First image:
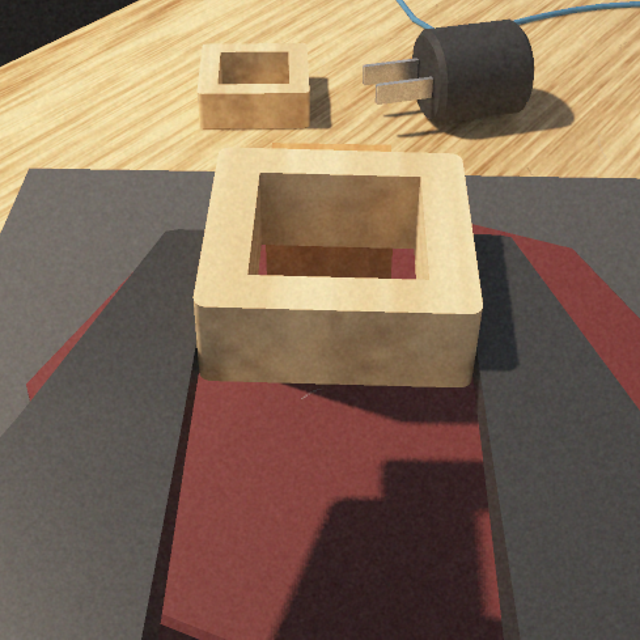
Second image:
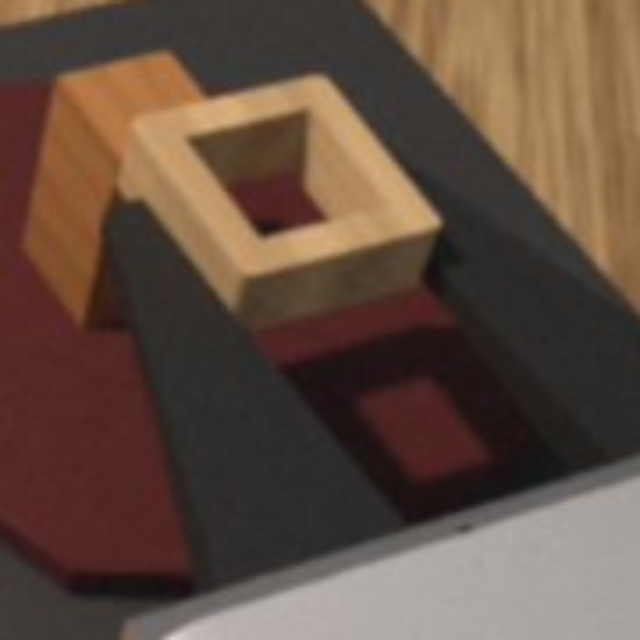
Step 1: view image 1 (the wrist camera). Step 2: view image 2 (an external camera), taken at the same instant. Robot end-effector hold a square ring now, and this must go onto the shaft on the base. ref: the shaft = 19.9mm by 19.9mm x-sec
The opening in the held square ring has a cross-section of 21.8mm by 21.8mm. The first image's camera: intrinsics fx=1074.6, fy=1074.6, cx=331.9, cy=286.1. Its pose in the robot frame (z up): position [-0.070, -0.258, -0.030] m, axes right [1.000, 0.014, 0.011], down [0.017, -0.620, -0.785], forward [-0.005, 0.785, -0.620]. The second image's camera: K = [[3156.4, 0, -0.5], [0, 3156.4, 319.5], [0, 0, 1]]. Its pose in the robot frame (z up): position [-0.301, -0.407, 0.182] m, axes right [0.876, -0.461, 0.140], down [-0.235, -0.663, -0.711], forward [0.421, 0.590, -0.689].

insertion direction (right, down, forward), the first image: [-0.01, 0.78, 0.62]
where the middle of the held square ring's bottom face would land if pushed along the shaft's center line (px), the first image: (336, 308)
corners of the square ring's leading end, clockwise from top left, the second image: (111, 180), (303, 134), (422, 286), (226, 339)
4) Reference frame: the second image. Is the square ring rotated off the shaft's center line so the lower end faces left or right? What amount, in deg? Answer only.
1.7° left
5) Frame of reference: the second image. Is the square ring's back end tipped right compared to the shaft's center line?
yes
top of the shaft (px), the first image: (330, 175)
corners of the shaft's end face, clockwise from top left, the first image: (272, 142), (391, 144), (394, 212), (264, 209)
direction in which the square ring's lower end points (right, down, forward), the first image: [-0.02, 0.76, 0.64]
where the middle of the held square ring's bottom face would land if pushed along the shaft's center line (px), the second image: (263, 243)
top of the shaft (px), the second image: (144, 103)
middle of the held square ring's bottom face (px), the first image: (336, 296)
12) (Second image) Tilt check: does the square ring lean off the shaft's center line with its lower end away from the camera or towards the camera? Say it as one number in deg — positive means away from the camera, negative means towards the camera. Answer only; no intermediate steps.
0.9
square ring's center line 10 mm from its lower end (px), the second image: (281, 183)
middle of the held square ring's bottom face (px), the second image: (266, 233)
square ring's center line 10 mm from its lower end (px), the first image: (338, 237)
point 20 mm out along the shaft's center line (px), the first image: (331, 61)
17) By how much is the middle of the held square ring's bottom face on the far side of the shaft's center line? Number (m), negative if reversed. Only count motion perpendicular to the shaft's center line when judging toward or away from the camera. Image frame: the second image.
-0.0249
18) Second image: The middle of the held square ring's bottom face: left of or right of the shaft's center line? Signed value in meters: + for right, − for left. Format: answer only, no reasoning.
0.0223
